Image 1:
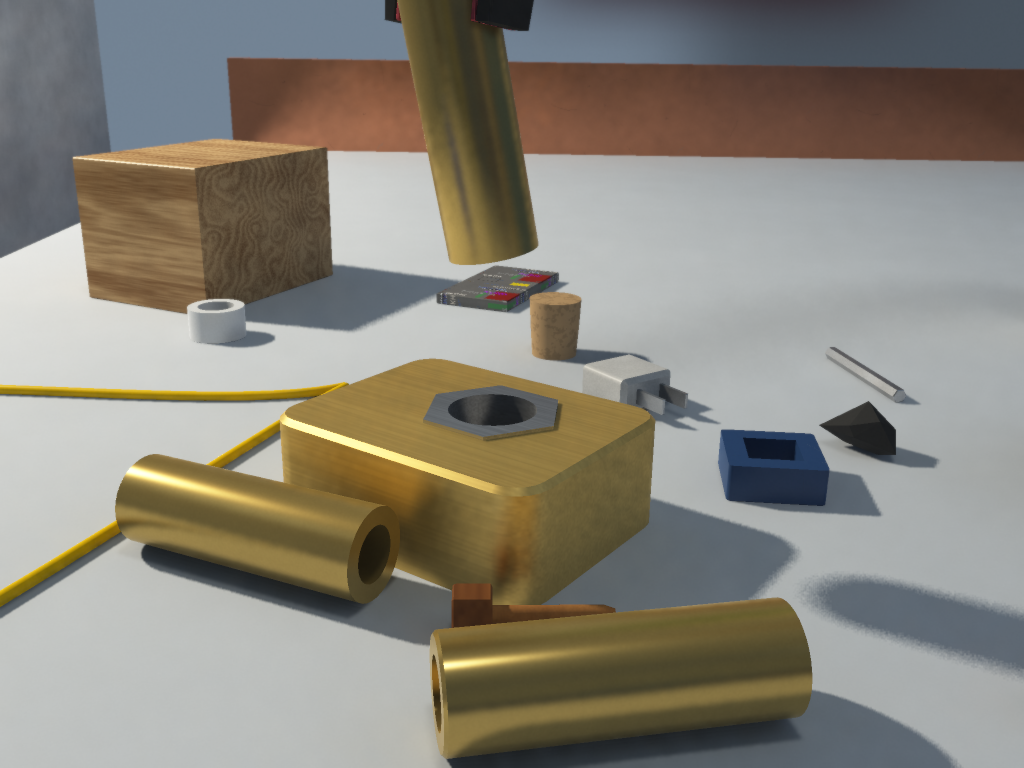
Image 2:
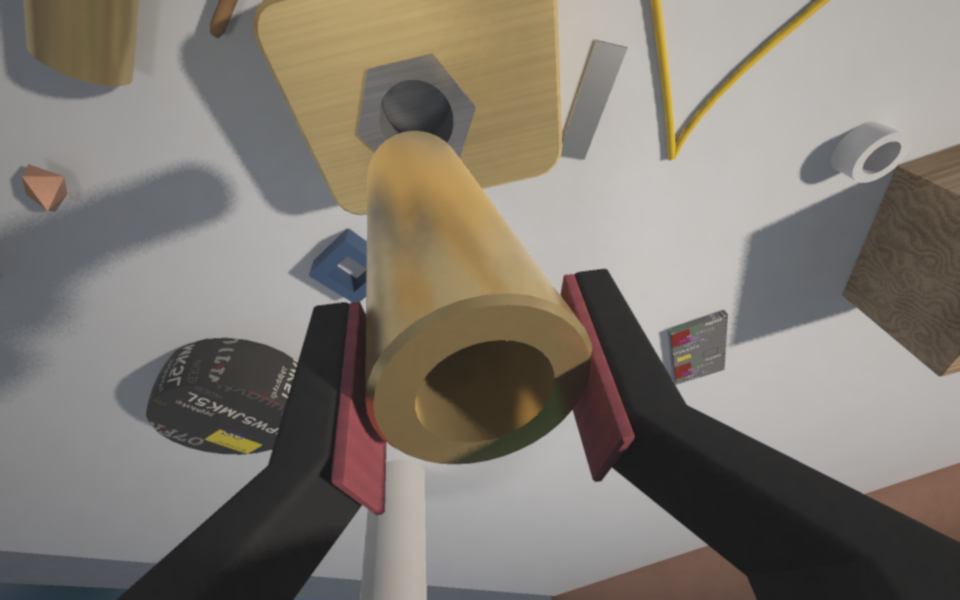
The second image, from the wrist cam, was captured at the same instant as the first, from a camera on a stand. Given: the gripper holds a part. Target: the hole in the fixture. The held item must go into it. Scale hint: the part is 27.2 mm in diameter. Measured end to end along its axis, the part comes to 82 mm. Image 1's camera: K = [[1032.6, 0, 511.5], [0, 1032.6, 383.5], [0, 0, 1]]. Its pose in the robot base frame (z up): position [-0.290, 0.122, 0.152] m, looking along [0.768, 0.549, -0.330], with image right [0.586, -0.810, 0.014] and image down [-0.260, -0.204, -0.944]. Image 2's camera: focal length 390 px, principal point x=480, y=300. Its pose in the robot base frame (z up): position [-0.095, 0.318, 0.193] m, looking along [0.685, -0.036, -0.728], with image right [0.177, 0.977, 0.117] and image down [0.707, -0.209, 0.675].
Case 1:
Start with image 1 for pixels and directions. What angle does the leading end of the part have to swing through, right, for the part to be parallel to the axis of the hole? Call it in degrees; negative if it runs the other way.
-11
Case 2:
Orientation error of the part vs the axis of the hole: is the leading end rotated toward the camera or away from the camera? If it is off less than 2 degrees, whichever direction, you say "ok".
ok
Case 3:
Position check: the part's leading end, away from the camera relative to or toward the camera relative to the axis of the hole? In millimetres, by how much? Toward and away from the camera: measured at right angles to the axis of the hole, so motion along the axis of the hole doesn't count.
away, 0.3 mm
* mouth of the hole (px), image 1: x=492, y=409
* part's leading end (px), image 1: x=493, y=251
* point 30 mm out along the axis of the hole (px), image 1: x=493, y=317
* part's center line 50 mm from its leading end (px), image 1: x=462, y=80
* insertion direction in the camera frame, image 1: [-0.01, 0.94, 0.33]
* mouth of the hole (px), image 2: x=416, y=121
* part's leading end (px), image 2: x=417, y=182
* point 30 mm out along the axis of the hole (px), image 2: x=416, y=153
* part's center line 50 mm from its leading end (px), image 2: x=444, y=266
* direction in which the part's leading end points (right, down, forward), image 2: [-0.23, -0.55, 0.80]
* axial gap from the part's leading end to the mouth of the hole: 50.2 mm
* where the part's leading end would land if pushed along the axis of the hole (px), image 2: x=417, y=121
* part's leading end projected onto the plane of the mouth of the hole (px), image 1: x=492, y=409
